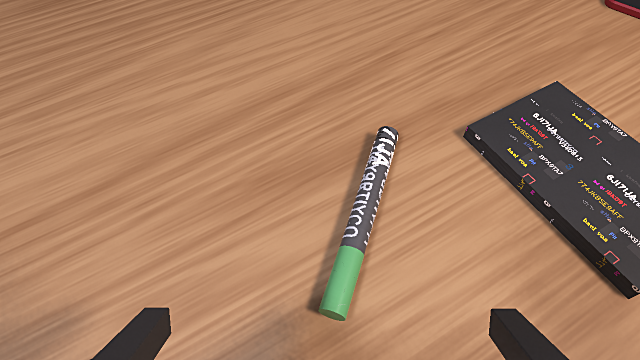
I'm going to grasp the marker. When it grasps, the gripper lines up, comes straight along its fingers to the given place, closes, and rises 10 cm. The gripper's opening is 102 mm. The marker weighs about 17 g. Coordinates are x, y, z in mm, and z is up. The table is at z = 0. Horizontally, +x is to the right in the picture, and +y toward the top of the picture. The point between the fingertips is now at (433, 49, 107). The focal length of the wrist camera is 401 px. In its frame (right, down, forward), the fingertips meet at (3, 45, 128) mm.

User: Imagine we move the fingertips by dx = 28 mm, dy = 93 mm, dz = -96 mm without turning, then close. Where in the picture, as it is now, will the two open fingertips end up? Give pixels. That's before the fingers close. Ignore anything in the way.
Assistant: (291, 212) and (449, 211)

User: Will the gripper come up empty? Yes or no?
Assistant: No

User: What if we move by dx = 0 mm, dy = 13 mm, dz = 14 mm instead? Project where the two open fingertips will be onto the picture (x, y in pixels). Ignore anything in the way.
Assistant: (164, 264) and (494, 265)

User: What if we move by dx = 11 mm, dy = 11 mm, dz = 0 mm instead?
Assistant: (208, 287) and (514, 288)

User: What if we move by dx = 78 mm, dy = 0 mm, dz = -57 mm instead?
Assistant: (391, 354) and (628, 355)

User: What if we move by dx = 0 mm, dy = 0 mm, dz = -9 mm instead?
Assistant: (178, 327) and (481, 329)

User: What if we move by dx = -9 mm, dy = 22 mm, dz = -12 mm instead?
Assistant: (167, 270) and (439, 270)

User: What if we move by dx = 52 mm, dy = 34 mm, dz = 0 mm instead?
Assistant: (329, 225) and (610, 224)

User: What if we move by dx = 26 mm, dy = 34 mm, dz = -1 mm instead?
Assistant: (260, 227) and (539, 227)

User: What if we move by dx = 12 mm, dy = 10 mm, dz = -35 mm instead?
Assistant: (232, 318) and (483, 319)
